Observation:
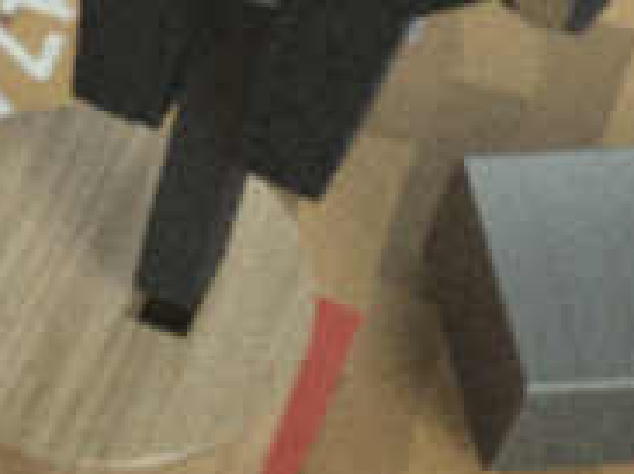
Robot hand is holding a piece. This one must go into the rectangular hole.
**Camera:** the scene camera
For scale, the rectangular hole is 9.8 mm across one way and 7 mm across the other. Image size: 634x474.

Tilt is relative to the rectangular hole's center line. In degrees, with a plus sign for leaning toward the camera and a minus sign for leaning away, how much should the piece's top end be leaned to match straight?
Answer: +14°
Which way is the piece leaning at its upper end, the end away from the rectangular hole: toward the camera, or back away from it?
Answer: Back away from it
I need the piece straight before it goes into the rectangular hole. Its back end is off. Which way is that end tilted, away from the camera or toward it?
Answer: Away from the camera.
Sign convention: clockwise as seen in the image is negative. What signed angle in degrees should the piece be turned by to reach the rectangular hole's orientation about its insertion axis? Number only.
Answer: 5
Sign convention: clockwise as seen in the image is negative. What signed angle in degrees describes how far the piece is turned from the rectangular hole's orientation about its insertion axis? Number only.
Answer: -5
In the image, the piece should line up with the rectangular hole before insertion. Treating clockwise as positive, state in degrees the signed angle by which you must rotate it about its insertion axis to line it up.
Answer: -5°
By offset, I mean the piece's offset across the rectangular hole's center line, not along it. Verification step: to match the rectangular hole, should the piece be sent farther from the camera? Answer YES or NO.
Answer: NO
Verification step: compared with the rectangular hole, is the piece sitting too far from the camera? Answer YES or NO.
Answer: YES
